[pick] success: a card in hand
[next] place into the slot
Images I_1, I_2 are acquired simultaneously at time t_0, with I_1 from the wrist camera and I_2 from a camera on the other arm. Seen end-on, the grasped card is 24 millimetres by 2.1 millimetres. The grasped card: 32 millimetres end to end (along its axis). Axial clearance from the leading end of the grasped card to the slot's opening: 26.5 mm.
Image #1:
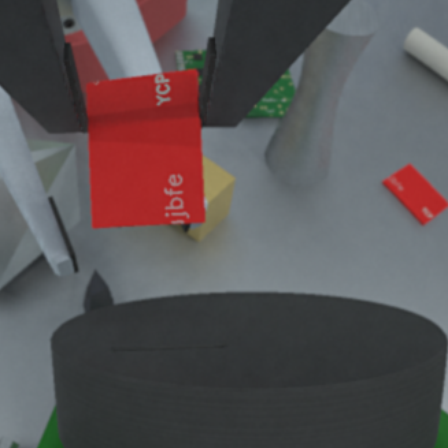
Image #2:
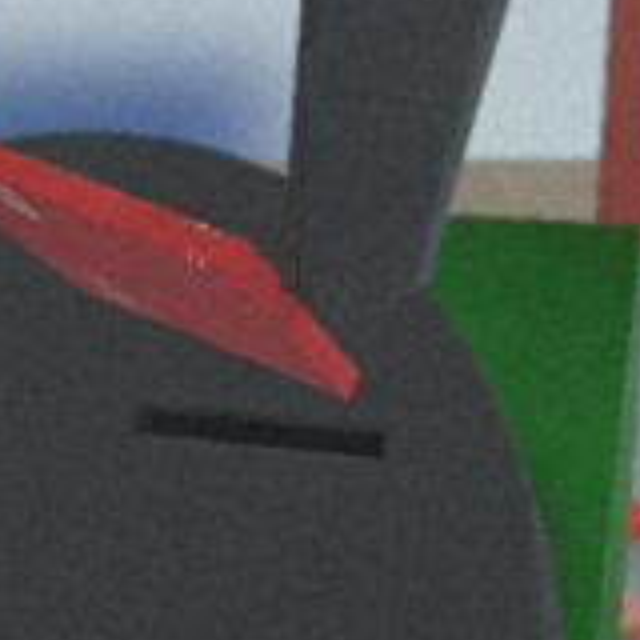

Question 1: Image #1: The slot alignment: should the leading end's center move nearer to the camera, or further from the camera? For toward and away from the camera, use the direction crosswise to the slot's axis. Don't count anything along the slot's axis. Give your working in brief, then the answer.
Image #1: leading end at (147, 225), slot at (168, 347)
Image #2: leading end at (215, 330), slot at (256, 431)
Let g be the gap along the axis, d the offset away from image #1's camera, and s the offset to the right in image #1
s ≈ -3.6 mm
In image #1 it looks 25.2 mm out along the axis: 0.97 g + 0.26 d = 25.2
In image #2 it looks 3.1 mm across the axis (right is positive): -0.8 d - 0.6 s = 3.1
Solving: g = 26.3 mm, d = -1.2 mm
Final answer: further
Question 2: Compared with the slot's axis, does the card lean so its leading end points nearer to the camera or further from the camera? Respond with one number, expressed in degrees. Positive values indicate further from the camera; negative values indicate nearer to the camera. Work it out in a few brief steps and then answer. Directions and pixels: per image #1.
If it were straight, the card would be seen about 87° from end-on
It's seen about 92° from end-on
Its back end leans 92 - 87 = 5° further from the camera, so its leading end points nearer to the camera
Final answer: -5
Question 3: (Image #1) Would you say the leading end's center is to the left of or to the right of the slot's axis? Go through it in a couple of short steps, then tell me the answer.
Leading end at (147, 225), slot at (168, 347)
Gap along the axis ≈ 26.5 mm
Pushed straight in, it lands at (152, 349)
Its miss has a component of 16.5 px to the left
Scale that way ≈ 4.64 px/mm
Offset = 16.5 / 4.64 = 3.6 mm
Final answer: left
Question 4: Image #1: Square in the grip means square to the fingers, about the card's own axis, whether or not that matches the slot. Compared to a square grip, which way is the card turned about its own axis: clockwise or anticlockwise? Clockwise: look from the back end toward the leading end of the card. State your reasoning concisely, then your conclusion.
Across its leading end, its midline runs from (93, 228) to (204, 222)
Square in the fingers, that would run from (89, 228) to (205, 223)
So it's rolled about 17° clockwise
Final answer: clockwise
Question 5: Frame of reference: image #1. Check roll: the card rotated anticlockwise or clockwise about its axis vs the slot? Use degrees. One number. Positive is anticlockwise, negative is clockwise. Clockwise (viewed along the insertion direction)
-17
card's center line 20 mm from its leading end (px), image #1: (143, 130)
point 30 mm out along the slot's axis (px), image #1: (164, 208)
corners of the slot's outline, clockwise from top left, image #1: (112, 347), (223, 343), (225, 346), (112, 350)
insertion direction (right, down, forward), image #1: [0.04, 0.98, 0.19]
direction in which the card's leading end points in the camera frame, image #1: [0.05, 0.99, 0.12]
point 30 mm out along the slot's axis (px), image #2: (155, 325)
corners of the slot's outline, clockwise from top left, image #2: (138, 406), (385, 431), (381, 457), (133, 431)
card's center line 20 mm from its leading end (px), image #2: (128, 250)
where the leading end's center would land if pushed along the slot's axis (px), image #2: (295, 423)
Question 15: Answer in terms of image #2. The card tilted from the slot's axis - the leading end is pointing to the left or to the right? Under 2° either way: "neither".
neither
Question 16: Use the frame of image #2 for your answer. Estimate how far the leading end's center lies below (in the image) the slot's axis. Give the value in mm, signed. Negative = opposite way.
-0.6
